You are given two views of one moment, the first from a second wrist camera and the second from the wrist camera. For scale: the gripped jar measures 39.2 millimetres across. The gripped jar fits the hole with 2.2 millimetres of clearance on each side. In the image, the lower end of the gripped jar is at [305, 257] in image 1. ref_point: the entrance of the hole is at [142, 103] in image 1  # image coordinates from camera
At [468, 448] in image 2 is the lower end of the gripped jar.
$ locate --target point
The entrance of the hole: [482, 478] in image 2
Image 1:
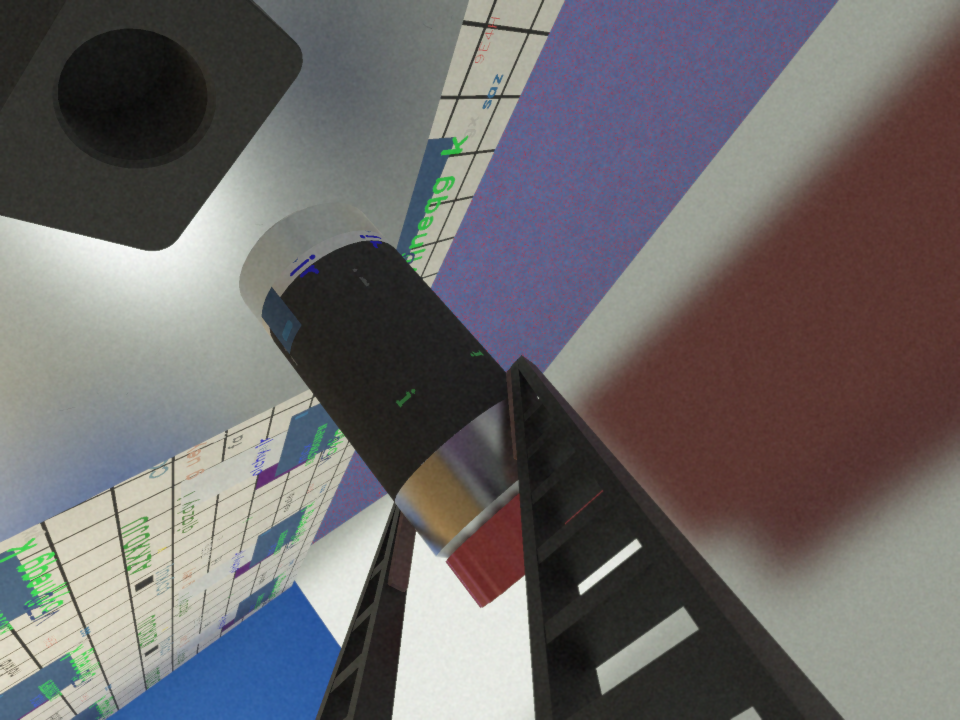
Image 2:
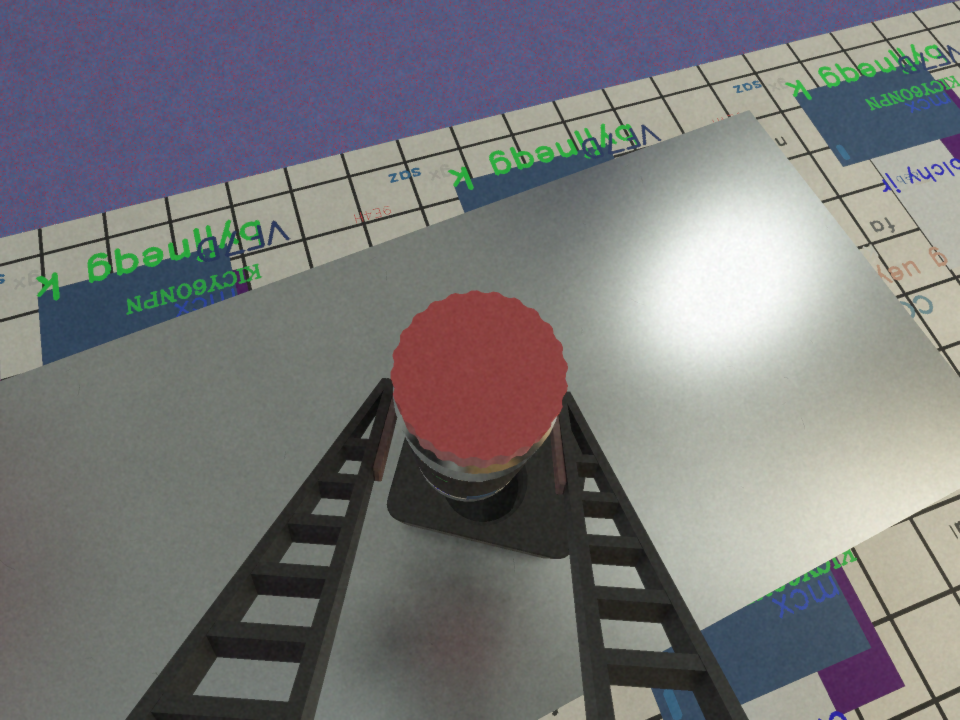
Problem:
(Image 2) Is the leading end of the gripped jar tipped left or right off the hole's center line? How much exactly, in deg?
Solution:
left, 1 degree
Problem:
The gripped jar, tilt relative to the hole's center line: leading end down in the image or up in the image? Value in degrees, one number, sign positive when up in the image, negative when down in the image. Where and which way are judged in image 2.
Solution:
1
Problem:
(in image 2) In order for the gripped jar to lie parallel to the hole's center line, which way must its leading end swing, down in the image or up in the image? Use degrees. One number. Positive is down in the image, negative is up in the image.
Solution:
1
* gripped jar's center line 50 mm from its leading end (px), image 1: [417, 394]
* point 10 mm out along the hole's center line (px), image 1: [158, 122]
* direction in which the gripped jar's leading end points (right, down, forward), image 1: [-0.64, -0.72, 0.27]
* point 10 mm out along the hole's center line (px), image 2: [483, 476]
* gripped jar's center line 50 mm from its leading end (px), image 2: [472, 419]
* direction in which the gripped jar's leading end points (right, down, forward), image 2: [-0.05, 0.33, 0.94]
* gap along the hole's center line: 83.9 mm
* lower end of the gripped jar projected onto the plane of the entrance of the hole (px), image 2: [467, 478]
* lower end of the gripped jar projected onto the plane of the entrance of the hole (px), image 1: [151, 80]
